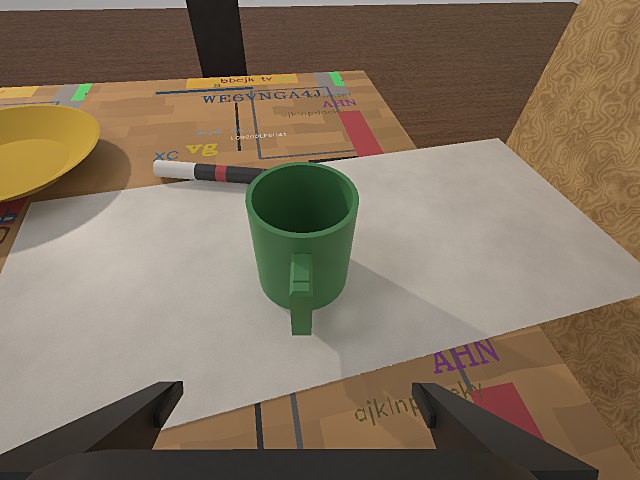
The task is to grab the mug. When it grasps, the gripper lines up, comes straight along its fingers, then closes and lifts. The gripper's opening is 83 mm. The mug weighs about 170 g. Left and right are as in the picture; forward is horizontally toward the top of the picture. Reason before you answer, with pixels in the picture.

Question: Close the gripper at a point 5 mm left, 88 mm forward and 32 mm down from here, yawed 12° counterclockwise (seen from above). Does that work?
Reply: Open fingertips: (228, 264) and (361, 245)
Their height above the table: 53 mm
Way in: clear.
The fingers overlap it by 26 mm from their tips.
Width at the pads: 45 mm
Once gripped, the pads press on it head-on.
Weight: about 170 g
Center of mass: (302, 251)
The pads can hold that.
Answer: Yes
